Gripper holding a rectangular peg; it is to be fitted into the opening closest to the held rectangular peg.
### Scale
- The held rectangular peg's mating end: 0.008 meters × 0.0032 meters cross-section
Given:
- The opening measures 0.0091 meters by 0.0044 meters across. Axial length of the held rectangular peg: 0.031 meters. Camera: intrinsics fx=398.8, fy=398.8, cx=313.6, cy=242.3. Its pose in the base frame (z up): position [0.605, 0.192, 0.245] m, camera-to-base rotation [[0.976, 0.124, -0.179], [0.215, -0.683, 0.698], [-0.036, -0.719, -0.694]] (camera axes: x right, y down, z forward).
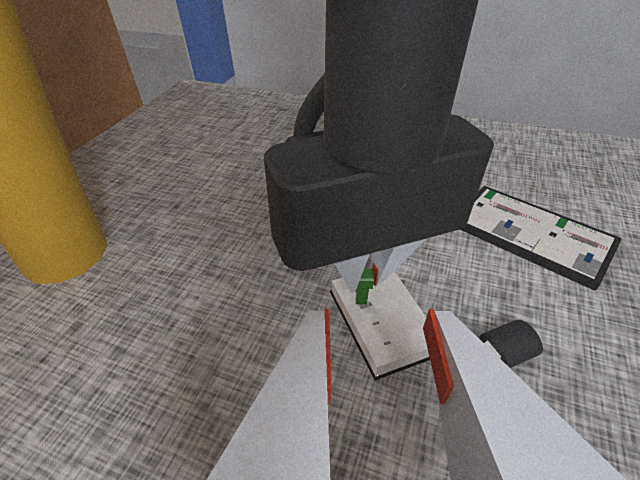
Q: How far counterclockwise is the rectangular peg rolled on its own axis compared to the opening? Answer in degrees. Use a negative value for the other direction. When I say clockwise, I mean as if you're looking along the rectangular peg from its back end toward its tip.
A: -20

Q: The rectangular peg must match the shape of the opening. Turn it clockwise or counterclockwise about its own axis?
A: counterclockwise

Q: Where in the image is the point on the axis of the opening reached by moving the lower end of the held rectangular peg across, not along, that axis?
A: (365, 304)

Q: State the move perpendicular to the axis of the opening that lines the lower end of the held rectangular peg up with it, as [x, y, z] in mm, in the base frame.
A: [3.3, -1.3, 0.0]

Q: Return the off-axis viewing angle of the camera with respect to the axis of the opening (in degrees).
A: 37

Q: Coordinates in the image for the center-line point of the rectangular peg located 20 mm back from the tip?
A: (363, 284)

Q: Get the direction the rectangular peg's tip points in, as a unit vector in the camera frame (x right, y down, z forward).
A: [0.00, 0.73, 0.69]

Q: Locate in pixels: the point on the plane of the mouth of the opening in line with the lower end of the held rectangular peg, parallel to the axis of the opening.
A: (361, 302)

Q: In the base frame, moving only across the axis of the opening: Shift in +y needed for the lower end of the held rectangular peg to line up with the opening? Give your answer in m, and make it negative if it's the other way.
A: -0.0013

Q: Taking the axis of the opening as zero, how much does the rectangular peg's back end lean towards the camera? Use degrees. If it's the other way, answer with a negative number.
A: -1

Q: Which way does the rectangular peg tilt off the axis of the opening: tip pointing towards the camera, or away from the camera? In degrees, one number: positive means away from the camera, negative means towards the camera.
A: -1

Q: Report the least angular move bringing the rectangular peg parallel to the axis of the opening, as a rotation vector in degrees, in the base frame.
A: [1, -2, 0]

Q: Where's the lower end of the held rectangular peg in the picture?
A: (361, 302)

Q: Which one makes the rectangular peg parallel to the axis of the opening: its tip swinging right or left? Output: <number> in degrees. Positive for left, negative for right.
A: -2

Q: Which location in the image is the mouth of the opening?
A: (365, 305)

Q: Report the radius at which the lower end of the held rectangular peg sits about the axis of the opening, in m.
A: 0.0035
